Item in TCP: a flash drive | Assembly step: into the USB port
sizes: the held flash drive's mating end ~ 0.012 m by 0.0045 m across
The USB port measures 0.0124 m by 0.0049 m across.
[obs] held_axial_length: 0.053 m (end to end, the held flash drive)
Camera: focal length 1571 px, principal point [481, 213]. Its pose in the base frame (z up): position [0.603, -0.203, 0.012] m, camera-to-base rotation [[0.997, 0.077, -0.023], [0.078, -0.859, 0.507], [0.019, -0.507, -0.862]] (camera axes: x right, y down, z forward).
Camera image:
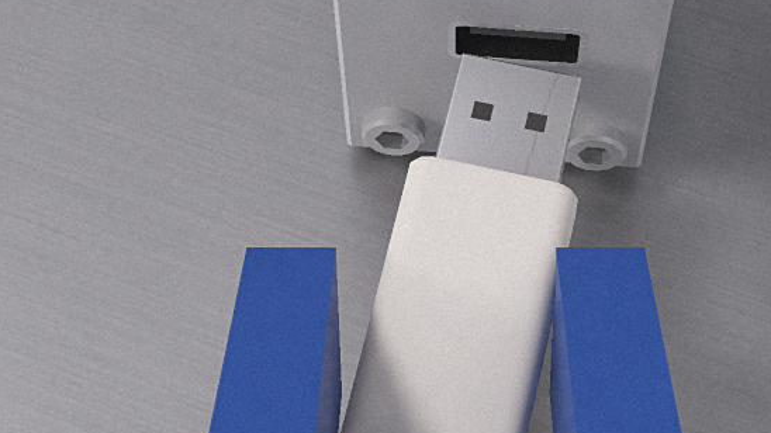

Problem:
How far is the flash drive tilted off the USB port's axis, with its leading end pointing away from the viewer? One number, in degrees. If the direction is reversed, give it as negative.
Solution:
-12
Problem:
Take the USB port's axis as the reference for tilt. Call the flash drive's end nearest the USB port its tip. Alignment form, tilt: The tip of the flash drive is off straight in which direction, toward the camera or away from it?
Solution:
The tip is off straight by 12° toward the camera.
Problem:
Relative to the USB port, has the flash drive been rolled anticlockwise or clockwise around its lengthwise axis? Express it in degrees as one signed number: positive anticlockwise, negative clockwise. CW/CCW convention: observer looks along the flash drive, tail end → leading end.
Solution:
0
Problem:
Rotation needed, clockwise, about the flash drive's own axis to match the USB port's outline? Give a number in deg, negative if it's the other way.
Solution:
0
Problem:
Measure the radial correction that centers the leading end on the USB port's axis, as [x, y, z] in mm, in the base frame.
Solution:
[-0.7, 0.0, -0.3]
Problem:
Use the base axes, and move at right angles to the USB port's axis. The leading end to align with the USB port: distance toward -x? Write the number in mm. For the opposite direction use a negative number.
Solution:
+1
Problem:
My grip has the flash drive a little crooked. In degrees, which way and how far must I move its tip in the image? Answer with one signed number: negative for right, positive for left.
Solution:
8°
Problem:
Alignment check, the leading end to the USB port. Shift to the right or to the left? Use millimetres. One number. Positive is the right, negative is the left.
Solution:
-1
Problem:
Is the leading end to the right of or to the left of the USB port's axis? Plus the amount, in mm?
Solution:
1 mm right
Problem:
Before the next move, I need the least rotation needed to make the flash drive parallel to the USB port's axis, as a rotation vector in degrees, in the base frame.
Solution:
[-12, 0, 8]
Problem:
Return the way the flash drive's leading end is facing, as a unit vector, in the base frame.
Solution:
[0.14, 0.97, 0.20]
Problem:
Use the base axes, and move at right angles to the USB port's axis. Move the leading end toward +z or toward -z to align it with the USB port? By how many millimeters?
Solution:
0 mm
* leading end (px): [521, 73]
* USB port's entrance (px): [516, 44]
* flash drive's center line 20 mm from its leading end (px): [476, 262]
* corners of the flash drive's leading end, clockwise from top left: [461, 51], [582, 76], [580, 94], [462, 70]
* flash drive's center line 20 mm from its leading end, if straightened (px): [507, 249]
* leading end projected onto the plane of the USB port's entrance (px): [524, 43]
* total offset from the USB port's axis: 1 mm
